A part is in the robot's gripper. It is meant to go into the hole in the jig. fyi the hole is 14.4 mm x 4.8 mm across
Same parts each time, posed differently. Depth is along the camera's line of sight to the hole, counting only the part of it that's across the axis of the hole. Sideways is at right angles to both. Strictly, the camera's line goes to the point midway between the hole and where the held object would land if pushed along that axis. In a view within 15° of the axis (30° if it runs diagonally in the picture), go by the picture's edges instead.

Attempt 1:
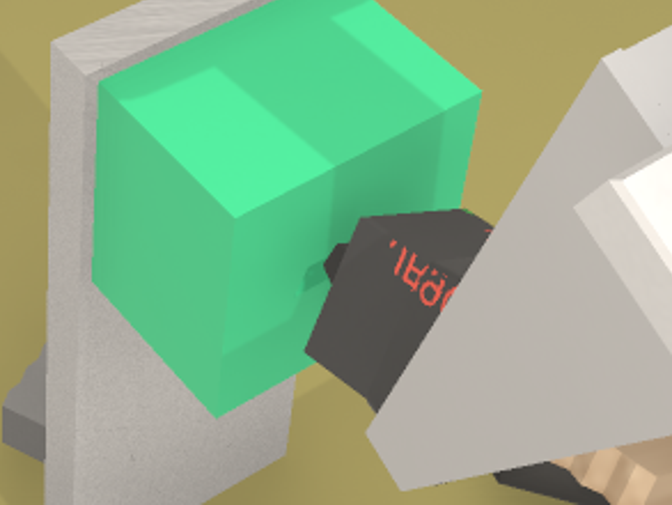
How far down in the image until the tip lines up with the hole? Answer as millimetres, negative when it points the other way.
2.0

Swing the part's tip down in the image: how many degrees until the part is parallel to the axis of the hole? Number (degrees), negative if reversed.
-8

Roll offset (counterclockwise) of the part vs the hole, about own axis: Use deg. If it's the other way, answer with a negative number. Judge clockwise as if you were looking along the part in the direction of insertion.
-29

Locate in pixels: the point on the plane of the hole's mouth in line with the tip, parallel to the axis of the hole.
[346, 249]

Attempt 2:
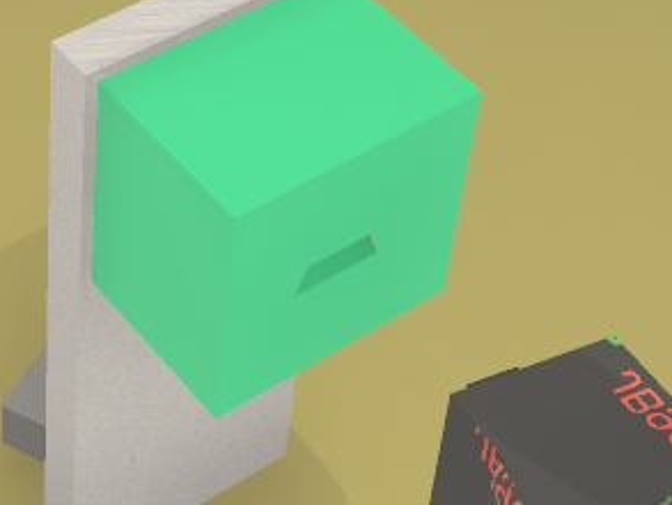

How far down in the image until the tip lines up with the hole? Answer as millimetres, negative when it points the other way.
2.5

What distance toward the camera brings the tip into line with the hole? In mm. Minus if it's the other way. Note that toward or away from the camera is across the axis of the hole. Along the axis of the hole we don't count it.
1.9

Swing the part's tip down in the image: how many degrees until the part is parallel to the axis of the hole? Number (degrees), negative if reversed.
5

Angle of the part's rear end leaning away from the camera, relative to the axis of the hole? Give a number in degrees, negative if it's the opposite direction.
-8

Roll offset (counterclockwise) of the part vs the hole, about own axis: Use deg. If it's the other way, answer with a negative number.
-3

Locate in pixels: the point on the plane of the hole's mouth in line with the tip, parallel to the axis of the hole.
[354, 254]

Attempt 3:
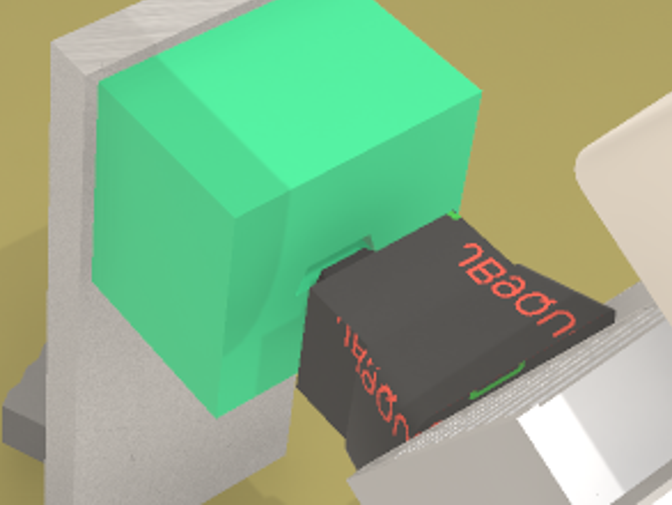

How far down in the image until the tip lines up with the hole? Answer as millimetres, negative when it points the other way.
0.0

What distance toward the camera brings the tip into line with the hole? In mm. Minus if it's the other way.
0.0

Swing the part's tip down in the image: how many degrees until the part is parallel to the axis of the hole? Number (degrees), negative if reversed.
0

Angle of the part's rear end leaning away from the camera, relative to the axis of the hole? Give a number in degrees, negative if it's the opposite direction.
0

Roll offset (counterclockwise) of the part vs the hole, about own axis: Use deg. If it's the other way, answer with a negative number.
0

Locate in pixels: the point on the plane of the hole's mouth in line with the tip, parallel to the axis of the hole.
[337, 262]

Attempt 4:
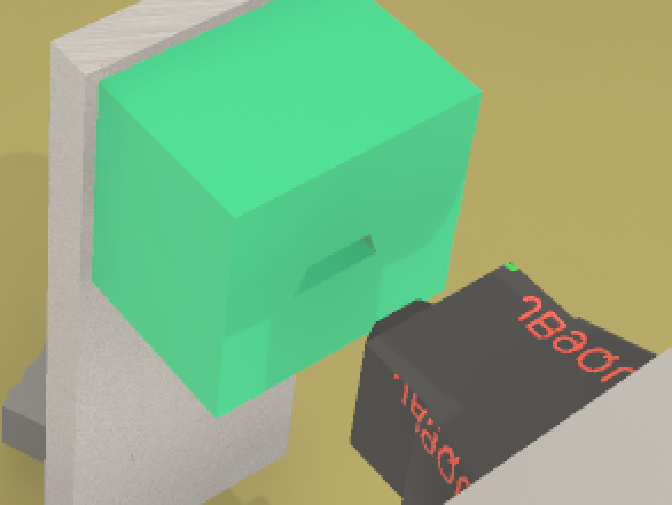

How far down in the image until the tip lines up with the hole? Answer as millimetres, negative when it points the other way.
0.0

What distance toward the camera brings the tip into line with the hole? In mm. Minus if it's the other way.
0.0

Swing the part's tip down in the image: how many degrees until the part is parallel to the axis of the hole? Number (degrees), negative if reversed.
0

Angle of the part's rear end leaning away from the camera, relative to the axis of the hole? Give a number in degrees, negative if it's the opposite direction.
0

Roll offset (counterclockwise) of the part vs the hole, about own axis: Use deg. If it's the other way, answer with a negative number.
0

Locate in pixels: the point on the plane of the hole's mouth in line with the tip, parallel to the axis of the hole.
[337, 262]

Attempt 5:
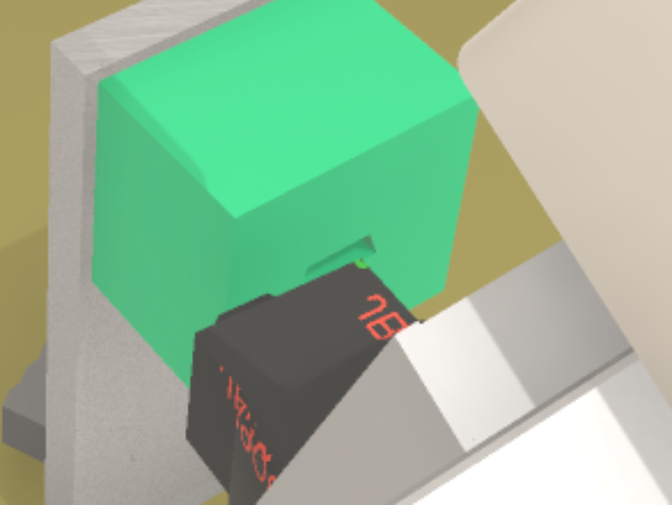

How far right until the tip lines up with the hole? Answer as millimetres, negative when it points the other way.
13.2

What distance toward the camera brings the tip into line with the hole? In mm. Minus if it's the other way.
-17.9

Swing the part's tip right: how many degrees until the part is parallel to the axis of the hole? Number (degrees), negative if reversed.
-3

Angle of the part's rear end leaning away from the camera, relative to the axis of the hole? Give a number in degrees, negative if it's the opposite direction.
-2

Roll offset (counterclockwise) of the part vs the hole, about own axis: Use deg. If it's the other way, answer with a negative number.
0

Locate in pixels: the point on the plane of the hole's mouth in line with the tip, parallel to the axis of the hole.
[218, 287]

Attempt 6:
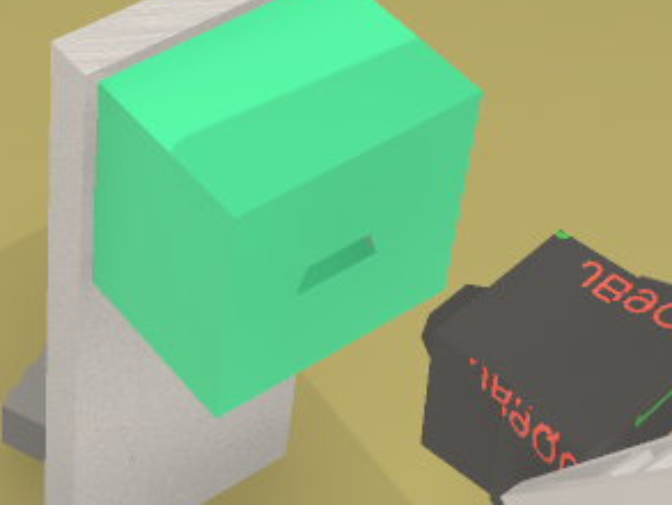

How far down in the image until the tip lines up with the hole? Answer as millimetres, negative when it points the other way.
5.6

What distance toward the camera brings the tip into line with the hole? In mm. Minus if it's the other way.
-9.3

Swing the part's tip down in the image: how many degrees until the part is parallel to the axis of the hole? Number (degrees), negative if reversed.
-9

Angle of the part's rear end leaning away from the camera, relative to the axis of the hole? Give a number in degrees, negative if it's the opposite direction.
2

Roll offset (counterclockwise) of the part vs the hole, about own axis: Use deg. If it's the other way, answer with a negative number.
0

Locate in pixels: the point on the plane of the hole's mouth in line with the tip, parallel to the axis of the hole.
[342, 208]

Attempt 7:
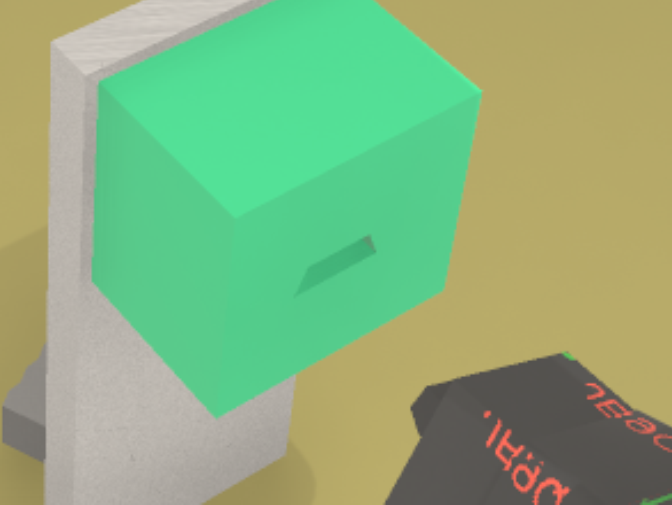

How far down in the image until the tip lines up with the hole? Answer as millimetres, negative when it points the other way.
-2.8

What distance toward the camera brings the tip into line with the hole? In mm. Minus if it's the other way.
-2.0

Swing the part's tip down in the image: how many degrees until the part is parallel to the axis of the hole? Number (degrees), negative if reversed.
-2

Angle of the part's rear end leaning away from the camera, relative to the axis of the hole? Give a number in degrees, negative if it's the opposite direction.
1

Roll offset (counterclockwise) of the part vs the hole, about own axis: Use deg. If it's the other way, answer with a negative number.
-26

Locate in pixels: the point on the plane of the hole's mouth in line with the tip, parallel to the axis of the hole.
[317, 272]

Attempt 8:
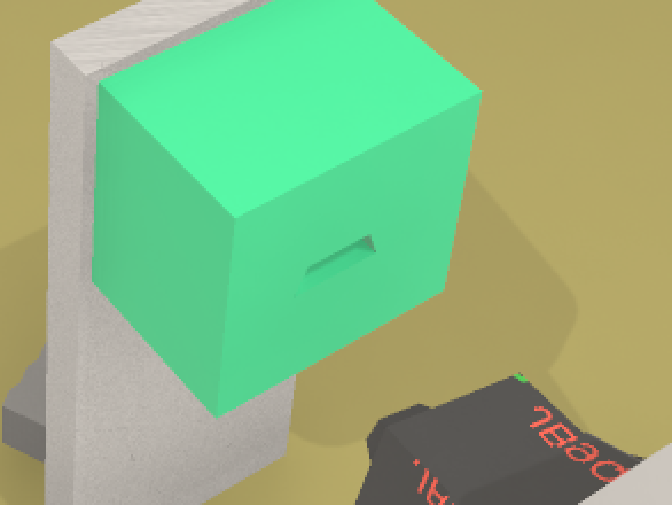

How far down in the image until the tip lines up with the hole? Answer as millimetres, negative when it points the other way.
-9.2

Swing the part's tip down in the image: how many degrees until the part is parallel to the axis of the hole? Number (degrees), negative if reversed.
0

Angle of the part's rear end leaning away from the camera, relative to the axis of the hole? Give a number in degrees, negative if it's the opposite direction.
0

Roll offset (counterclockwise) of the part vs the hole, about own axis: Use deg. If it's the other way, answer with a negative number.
-14

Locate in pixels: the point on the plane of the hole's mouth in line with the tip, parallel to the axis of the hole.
[303, 325]
